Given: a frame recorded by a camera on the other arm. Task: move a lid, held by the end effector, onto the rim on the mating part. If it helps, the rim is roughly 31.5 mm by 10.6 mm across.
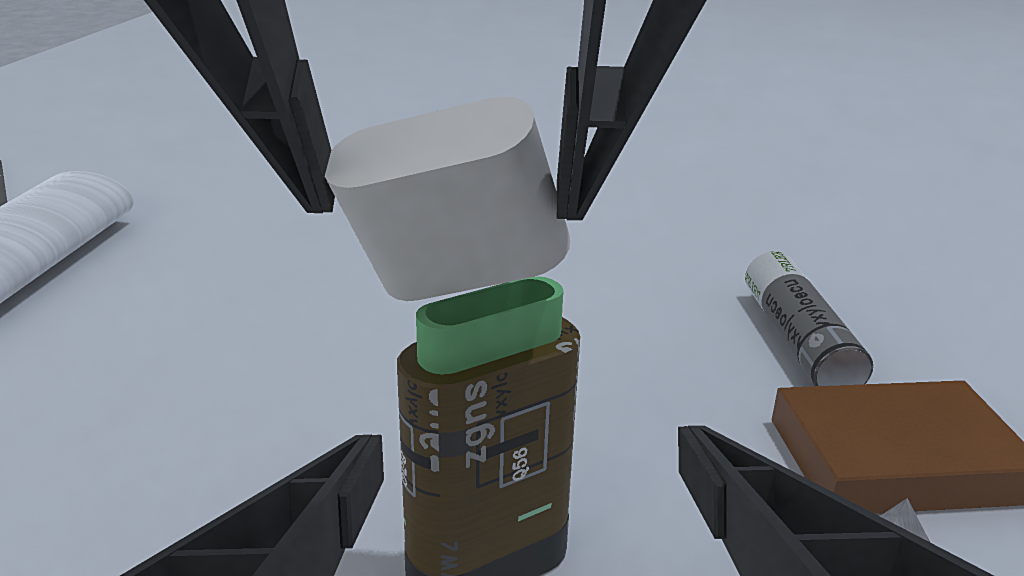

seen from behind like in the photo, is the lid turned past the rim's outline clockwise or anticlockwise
clockwise
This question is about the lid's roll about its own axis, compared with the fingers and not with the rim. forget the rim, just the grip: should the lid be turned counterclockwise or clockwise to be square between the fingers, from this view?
clockwise
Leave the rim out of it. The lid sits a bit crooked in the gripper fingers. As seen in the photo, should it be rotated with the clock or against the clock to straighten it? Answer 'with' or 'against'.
with
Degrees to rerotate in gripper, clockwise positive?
+3°
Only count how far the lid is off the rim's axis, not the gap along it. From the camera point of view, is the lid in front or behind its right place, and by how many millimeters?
Behind, 2 mm
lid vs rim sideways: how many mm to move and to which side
3 mm, right
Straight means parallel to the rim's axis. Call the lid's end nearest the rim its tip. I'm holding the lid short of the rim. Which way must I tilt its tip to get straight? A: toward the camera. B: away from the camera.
A
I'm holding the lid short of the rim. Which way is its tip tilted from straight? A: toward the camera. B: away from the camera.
B
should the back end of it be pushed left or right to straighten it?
right
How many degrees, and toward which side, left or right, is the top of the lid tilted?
17 degrees, left
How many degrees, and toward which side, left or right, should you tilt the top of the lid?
17 degrees, right
